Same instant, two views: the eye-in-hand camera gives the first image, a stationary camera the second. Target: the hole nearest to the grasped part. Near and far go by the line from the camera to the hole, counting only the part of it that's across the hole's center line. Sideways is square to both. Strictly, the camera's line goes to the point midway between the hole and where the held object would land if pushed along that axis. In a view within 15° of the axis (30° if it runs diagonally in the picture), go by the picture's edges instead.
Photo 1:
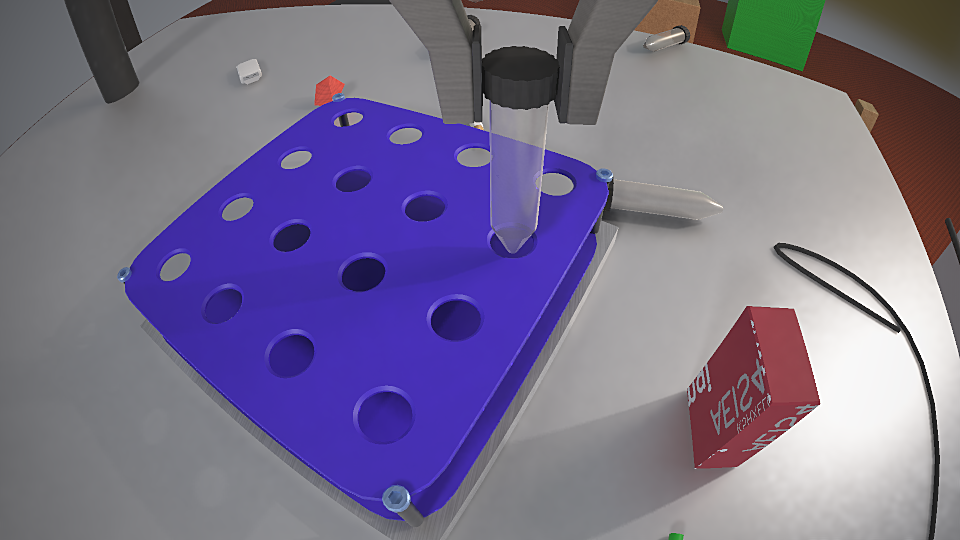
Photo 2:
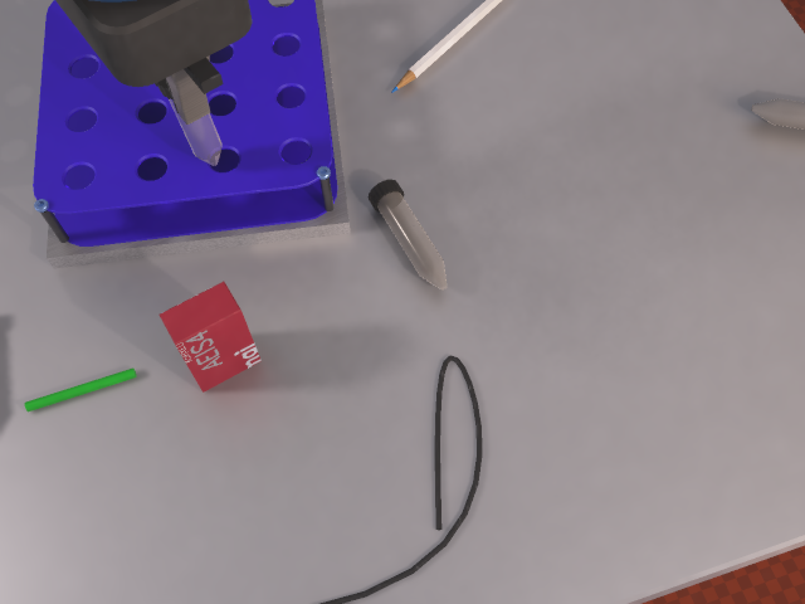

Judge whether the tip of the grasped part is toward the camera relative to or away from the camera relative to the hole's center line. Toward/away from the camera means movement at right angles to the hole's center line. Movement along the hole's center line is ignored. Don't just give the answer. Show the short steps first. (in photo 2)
Photo 2: tip at (214, 162), hole at (223, 159)
Photo 1: tip at (512, 249), hole at (512, 239)
Let g be the gap along the axis, d the offset away from photo 2's camera, and s the offset to the right in photo 2
s ≈ -5.1 mm
In photo 2 it looks -0.4 mm out along the axis: 0.63 g + 0.78 d + 0.01 s = -0.4
In photo 1 it looks 0.2 mm across the axis (right is positive): -0.97 d + 0.23 s = 0.2
Solving: g = 1.2 mm, d = -1.4 mm
So: Toward
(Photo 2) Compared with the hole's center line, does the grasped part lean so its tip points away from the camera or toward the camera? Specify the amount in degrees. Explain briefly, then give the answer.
Tip at (214, 162)
30 mm back along its center line: (197, 125)
If it were straight, that would be at (200, 123)
The difference has a component of 0.9 px toward the camera
At about 1.69 px/mm, that's 0.9 / 1.69 = 0.5 mm
Its rear end leans asin(0.5 / 30) = 1° that way, so its tip points away from the camera
So: Away, 1°
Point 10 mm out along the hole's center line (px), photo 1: (513, 218)
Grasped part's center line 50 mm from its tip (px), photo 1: (518, 119)
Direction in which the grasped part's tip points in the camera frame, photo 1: [0.02, 0.60, 0.80]
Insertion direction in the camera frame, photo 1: [0.02, 0.64, 0.77]
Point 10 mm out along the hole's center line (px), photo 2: (219, 146)
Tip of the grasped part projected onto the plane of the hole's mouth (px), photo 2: (214, 164)
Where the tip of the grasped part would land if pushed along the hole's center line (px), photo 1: (512, 251)
